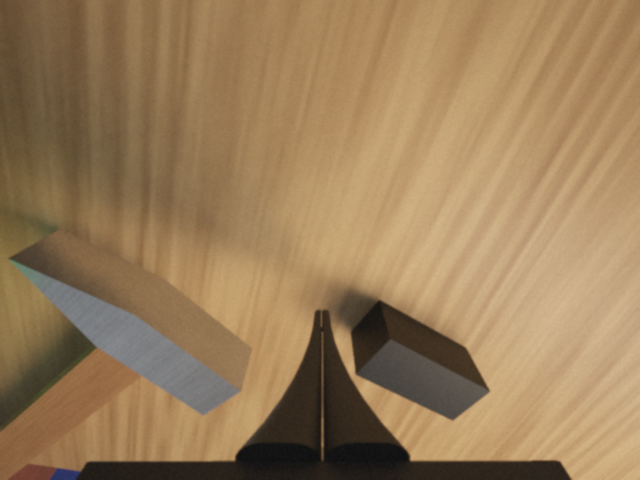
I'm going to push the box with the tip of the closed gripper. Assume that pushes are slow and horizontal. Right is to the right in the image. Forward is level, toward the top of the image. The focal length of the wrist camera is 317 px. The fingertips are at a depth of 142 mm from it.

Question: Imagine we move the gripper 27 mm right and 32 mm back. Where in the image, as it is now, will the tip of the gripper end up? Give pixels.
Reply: [376, 364]

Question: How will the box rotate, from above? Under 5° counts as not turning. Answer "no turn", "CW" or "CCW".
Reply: CCW

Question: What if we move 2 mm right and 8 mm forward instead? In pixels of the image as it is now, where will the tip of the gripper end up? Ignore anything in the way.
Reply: [326, 297]
